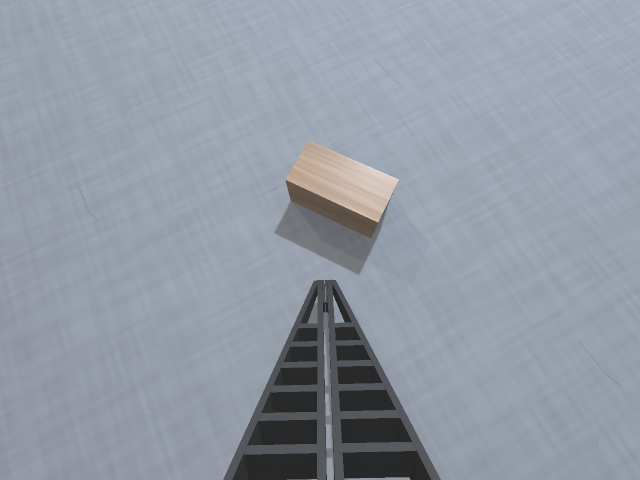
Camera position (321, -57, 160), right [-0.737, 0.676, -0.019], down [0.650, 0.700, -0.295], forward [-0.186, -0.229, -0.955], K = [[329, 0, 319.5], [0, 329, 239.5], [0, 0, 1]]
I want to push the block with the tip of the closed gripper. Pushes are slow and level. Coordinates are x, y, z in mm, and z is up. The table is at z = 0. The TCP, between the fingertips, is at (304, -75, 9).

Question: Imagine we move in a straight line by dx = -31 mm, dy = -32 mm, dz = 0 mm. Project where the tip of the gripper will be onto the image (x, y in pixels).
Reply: (325, 196)

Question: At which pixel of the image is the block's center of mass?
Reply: (340, 191)

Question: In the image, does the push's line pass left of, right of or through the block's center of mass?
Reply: Left of it

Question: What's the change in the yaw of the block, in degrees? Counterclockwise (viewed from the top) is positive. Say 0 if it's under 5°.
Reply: -13

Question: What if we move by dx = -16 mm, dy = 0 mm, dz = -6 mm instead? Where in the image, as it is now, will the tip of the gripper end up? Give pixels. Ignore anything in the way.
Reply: (349, 264)

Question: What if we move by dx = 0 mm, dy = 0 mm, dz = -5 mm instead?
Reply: (325, 286)

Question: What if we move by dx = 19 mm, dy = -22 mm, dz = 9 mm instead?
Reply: (258, 273)

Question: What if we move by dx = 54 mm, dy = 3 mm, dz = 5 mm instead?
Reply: (234, 376)

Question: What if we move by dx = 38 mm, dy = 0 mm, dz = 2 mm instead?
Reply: (259, 343)
